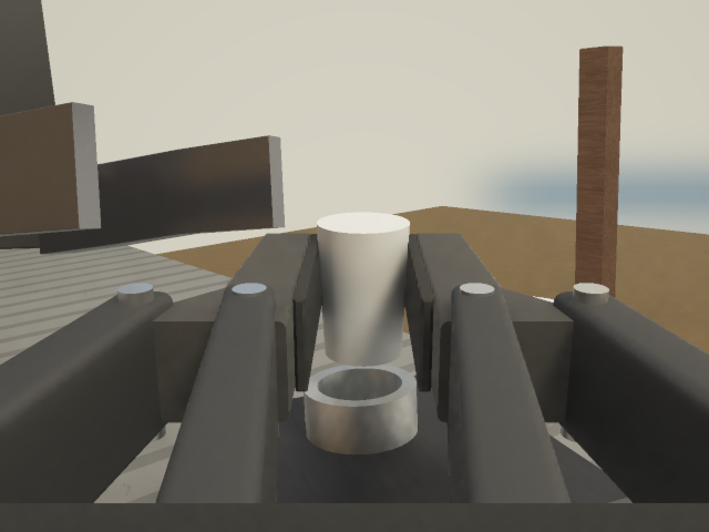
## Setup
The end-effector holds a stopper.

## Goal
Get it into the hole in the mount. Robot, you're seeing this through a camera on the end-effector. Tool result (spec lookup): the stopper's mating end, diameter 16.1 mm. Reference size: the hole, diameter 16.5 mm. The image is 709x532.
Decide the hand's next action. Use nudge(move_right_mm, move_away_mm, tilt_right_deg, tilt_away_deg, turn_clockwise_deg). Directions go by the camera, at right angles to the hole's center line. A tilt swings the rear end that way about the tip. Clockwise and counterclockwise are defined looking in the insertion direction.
nudge(-1.0, -1.2, -3, 4, 0)
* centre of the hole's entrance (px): [359, 383]
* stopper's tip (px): [363, 350]
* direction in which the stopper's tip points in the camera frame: [0.00, 0.96, 0.29]
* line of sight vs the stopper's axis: 67°
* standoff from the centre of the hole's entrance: 6 mm
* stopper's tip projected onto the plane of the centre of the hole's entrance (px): [364, 380]
